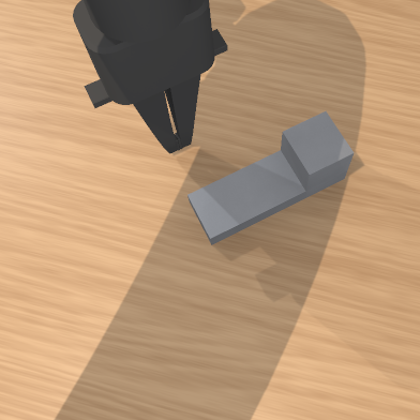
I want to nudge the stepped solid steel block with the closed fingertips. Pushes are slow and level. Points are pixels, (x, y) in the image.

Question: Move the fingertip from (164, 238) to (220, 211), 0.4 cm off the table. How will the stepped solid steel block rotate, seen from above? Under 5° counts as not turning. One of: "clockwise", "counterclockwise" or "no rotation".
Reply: no rotation
